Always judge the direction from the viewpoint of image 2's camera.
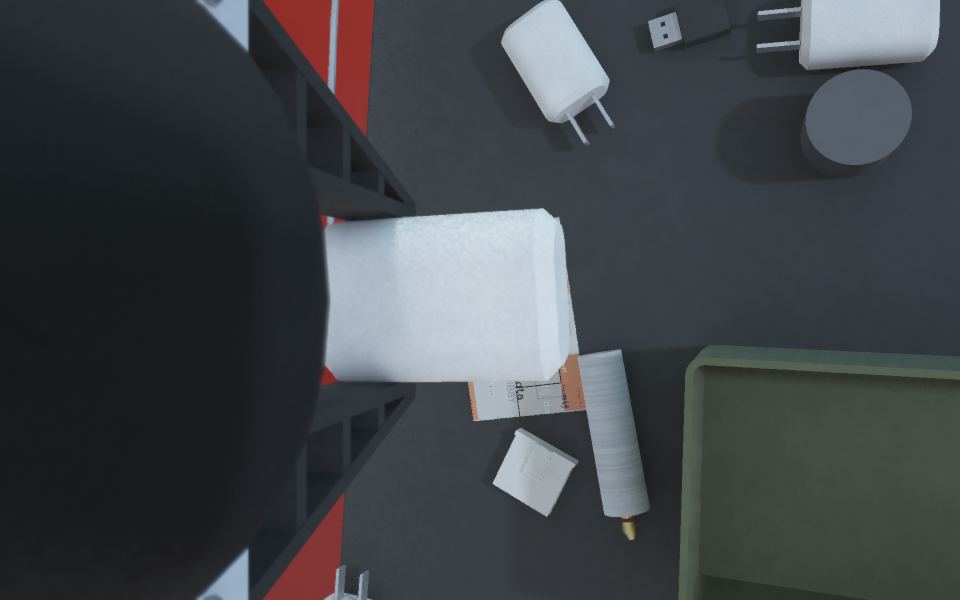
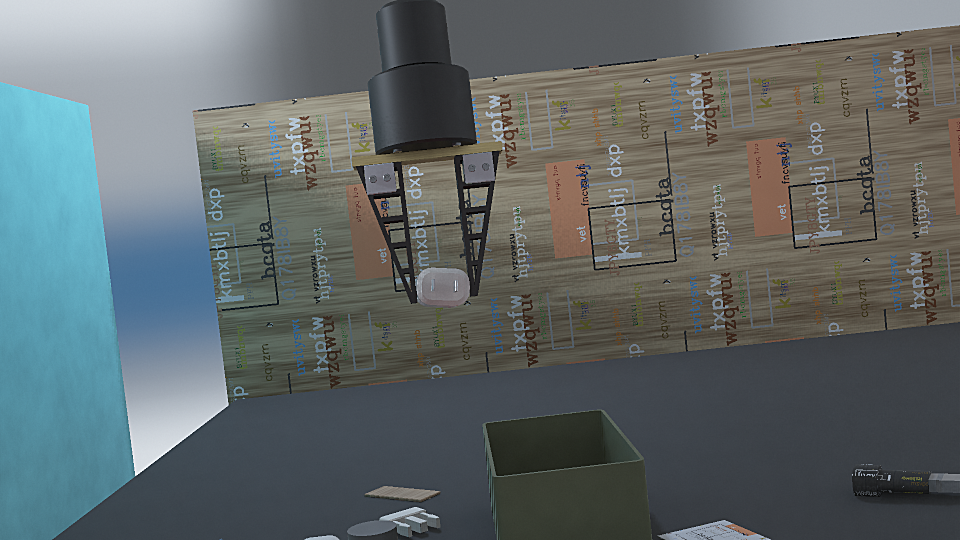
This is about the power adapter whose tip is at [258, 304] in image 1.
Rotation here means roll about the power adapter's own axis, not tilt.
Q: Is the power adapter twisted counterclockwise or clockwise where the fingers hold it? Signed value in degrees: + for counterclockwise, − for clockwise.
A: -9
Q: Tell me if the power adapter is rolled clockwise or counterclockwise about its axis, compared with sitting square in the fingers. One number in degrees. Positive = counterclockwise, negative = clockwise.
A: -9
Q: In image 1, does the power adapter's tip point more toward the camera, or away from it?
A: away
